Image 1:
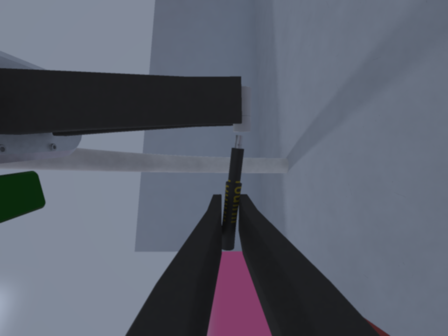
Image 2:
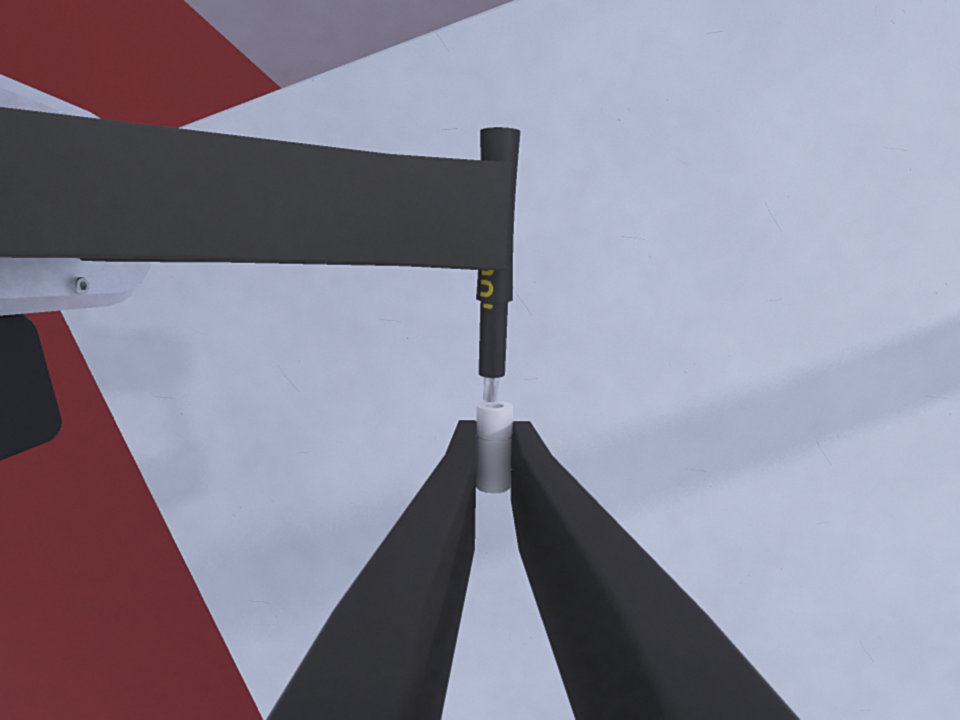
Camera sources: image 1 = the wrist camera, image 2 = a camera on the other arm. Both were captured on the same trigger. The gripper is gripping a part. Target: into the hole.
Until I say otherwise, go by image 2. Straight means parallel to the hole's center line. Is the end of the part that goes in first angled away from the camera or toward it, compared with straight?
away
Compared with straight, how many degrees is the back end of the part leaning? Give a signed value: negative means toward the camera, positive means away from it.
-6.2°
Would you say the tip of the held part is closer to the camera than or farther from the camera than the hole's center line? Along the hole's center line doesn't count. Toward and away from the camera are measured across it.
Closer
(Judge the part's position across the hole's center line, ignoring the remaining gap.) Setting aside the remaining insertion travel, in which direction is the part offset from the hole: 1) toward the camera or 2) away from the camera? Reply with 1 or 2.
1
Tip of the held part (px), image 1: [239, 135]
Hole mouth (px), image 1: [241, 131]
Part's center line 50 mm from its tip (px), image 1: [229, 219]
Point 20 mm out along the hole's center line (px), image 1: [241, 166]
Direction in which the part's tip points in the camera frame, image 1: [0.11, -0.99, -0.13]
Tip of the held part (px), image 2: [490, 399]
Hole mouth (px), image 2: [494, 405]
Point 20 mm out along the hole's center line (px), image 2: [496, 333]
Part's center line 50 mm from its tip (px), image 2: [497, 207]
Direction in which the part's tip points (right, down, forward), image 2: [-0.03, 0.96, 0.28]
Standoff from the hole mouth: 2 mm
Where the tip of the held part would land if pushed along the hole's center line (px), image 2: [490, 406]
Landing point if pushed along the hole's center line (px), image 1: [239, 131]
